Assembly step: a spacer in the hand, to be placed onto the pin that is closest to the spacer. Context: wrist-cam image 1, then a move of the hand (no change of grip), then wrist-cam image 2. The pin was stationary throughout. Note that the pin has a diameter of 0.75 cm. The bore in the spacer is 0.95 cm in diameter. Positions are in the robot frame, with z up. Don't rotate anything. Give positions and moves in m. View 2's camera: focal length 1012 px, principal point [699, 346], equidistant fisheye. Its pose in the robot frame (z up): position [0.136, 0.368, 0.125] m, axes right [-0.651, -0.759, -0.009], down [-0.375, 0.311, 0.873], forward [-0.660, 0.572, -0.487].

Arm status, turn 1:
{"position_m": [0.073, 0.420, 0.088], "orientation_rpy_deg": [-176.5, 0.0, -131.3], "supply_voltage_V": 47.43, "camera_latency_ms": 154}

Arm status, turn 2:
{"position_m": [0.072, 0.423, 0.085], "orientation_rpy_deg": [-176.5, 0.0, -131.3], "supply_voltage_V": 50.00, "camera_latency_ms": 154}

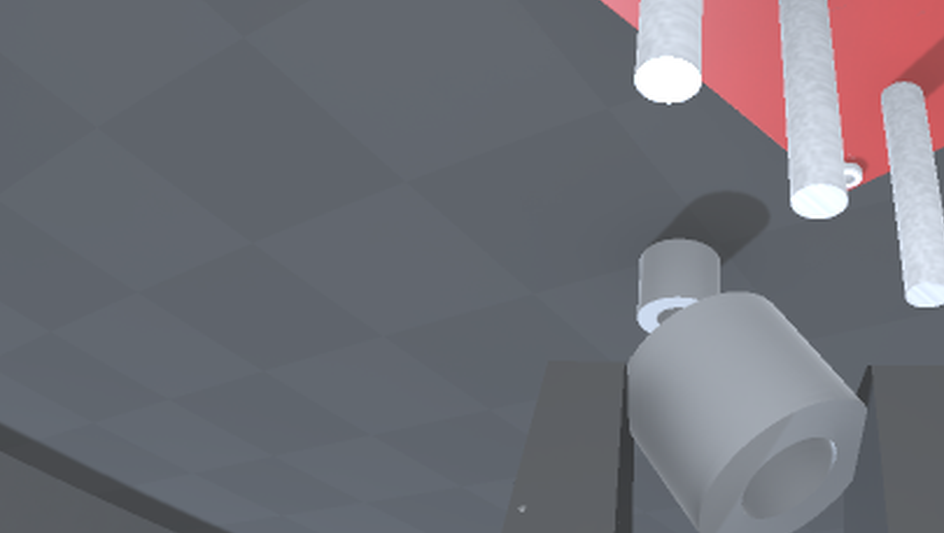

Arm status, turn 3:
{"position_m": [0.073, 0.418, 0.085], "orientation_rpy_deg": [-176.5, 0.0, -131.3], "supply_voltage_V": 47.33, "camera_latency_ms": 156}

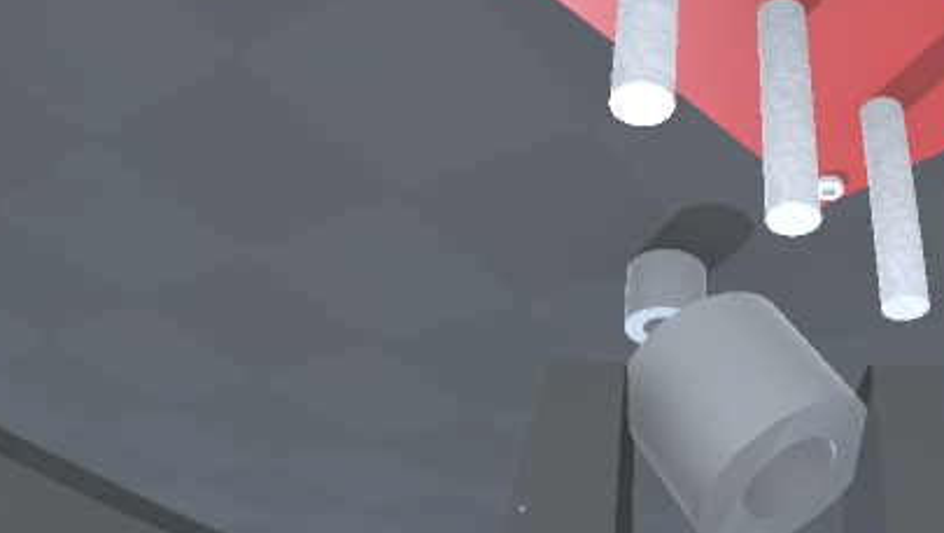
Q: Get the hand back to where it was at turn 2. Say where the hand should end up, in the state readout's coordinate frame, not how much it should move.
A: [0.072, 0.423, 0.085]
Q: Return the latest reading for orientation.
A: [-176.5, 0.0, -131.3]
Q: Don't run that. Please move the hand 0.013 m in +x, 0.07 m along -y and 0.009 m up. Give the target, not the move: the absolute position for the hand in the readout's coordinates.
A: [0.086, 0.348, 0.094]
